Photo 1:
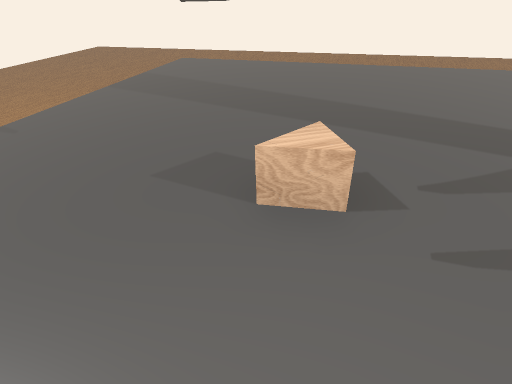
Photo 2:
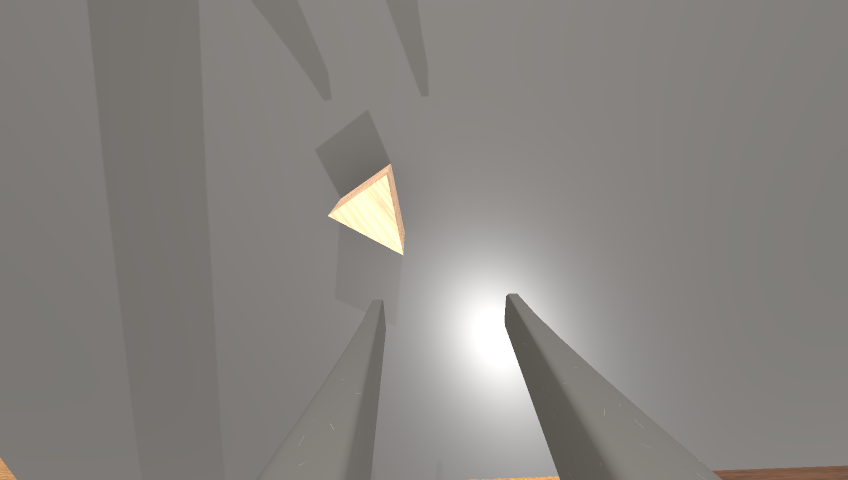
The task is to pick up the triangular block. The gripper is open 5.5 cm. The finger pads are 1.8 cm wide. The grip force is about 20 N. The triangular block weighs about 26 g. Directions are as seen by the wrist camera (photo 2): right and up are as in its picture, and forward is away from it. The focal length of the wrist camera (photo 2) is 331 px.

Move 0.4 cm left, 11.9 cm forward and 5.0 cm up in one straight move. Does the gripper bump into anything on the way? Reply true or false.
true
